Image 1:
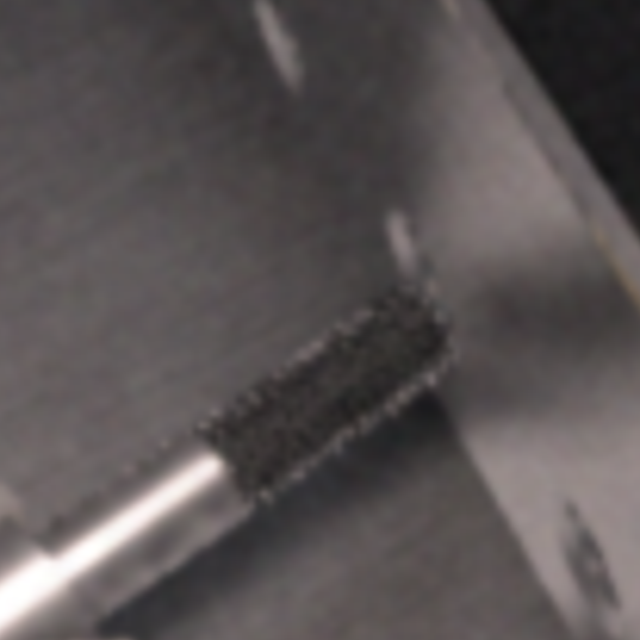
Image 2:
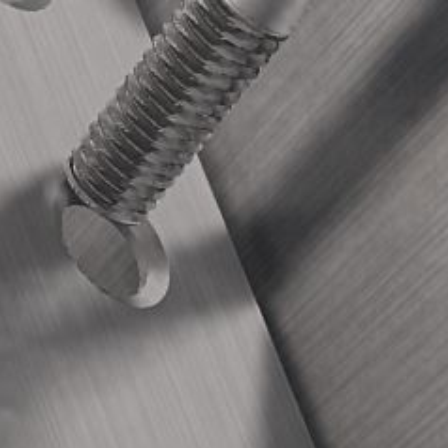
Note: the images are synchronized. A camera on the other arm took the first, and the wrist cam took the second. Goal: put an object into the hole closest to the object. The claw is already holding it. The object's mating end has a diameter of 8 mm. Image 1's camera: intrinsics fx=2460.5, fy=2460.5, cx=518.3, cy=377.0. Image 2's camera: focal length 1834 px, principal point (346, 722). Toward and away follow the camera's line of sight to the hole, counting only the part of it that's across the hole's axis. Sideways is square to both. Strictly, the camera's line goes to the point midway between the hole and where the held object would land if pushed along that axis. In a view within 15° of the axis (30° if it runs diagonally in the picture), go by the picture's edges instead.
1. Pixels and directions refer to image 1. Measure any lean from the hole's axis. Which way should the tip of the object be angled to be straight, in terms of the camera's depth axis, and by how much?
Toward the camera, 7°

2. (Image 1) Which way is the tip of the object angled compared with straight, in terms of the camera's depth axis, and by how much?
Away from the camera, 7°

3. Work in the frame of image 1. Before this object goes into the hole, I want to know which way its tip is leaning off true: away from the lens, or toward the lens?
Away from the lens

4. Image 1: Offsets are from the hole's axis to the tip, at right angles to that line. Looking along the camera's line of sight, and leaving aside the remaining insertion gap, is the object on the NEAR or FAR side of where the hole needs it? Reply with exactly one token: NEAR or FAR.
NEAR

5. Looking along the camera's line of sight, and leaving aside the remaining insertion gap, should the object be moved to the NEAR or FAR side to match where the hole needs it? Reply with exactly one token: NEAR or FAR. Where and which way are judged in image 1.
FAR

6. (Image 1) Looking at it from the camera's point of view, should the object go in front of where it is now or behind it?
behind

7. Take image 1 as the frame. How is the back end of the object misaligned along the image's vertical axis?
Tilted down

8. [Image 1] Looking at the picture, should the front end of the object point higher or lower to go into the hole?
lower

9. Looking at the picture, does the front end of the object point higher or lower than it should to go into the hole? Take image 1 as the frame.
higher

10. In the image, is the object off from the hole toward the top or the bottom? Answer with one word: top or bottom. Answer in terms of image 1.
bottom
